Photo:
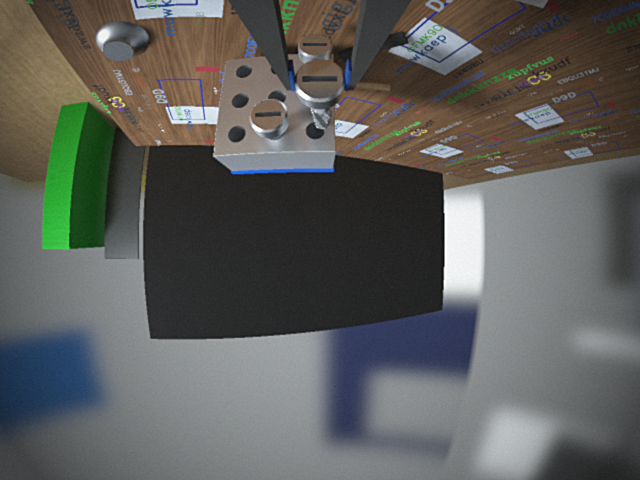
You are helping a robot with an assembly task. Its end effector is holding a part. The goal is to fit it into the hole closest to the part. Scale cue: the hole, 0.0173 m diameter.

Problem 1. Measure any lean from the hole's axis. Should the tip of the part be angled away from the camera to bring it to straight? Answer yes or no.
no
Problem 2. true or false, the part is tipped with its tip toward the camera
false
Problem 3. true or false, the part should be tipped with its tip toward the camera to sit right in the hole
true
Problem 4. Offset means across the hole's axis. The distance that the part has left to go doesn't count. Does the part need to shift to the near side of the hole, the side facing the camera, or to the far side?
near
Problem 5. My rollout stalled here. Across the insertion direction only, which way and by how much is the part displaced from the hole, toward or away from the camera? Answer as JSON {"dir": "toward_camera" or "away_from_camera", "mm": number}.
{"dir": "away_from_camera", "mm": 8.6}
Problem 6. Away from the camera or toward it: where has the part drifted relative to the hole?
Away from it
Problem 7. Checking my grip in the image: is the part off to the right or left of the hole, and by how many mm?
Right, 6.2 mm
